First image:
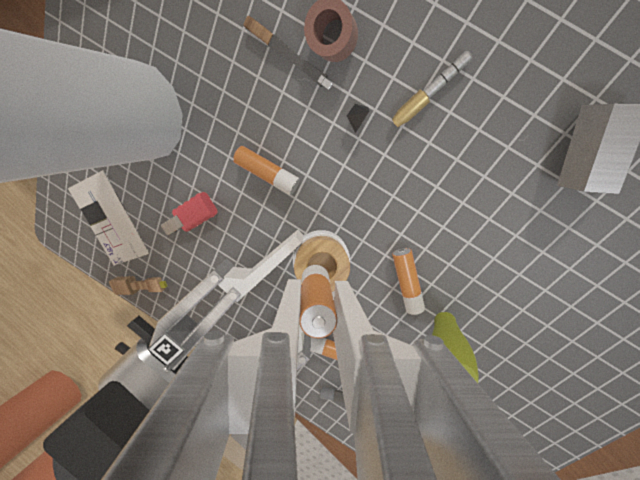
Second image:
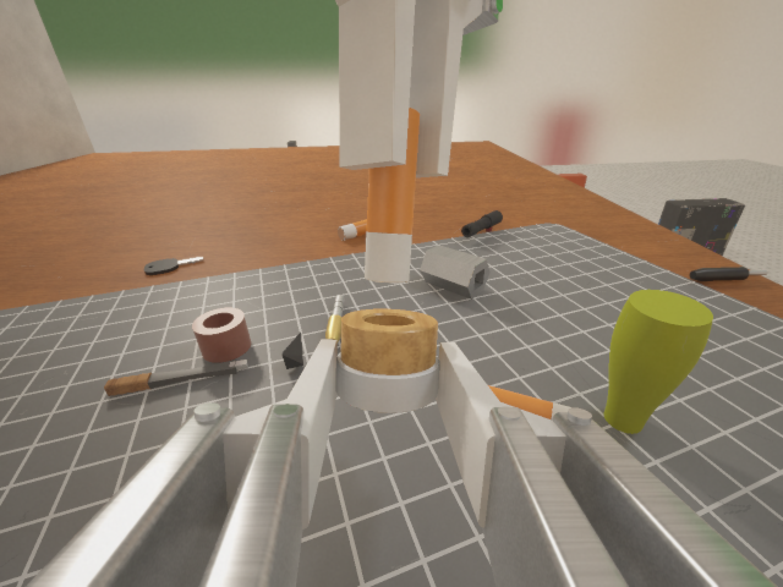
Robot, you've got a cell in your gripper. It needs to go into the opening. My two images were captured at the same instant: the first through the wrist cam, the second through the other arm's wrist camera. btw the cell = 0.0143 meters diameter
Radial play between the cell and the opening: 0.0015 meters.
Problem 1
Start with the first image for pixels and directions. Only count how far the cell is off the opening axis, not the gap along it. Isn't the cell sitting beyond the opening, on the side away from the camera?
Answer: Yes

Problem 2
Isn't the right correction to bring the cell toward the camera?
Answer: Yes

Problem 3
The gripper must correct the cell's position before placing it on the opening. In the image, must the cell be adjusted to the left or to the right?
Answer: To the right

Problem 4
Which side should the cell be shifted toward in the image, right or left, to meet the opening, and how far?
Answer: Right, 4.2 mm

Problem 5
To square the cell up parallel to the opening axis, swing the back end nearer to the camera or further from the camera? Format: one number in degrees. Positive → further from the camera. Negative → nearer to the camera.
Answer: -1

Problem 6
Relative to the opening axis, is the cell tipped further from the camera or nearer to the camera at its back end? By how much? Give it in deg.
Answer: 1° further
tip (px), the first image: [315, 277]
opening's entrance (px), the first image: [322, 267]
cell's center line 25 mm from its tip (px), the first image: [316, 295]
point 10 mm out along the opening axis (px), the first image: [322, 272]
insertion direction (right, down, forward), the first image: [-0.03, -0.21, 0.98]
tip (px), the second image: [386, 280]
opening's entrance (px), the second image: [389, 318]
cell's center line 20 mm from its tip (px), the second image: [390, 216]
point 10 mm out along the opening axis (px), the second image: [391, 289]
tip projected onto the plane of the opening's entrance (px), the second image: [385, 321]
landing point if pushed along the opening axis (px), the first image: [315, 270]

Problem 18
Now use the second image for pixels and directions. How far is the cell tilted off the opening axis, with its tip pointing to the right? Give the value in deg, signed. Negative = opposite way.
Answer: -1

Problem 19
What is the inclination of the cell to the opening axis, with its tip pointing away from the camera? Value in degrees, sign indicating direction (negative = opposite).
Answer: 0
